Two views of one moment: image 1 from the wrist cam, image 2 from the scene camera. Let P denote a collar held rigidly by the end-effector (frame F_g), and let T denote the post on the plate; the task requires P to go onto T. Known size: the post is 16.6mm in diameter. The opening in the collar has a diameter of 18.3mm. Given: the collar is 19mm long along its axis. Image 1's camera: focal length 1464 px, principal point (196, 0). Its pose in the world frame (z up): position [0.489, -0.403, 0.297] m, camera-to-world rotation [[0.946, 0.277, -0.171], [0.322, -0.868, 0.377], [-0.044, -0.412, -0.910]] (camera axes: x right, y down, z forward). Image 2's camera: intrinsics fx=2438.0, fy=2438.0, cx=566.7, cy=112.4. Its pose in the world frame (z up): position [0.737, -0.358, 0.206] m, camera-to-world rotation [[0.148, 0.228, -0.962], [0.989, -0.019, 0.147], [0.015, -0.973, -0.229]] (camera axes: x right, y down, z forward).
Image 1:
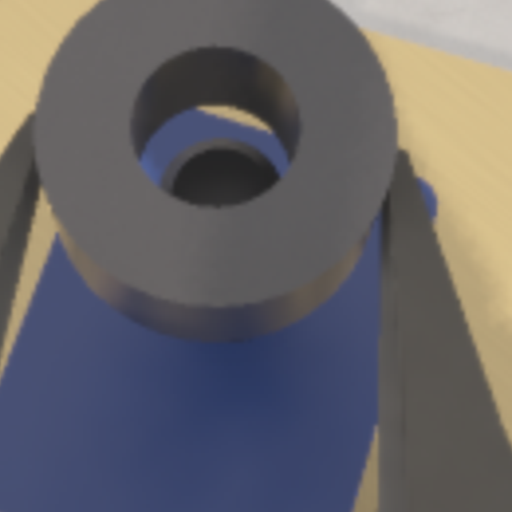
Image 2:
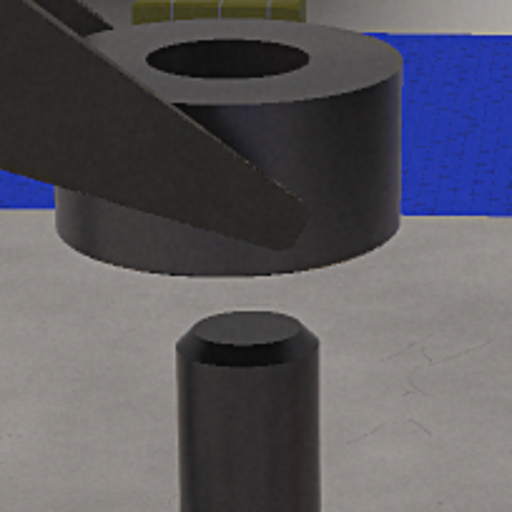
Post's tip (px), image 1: (220, 194)
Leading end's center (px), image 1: (214, 178)
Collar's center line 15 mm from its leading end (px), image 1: (215, 137)
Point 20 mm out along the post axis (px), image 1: (215, 144)
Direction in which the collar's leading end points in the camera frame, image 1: [0.00, 0.41, 0.91]
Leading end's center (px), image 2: (229, 222)
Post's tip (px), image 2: (247, 327)
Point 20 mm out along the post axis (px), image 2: (244, 159)
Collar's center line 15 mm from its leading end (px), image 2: (228, 94)
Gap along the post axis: 12.7 mm
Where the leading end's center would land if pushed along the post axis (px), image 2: (231, 328)
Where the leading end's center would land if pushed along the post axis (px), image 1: (217, 208)

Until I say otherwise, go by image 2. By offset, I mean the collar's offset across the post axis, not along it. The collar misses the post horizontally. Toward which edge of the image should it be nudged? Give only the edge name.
right
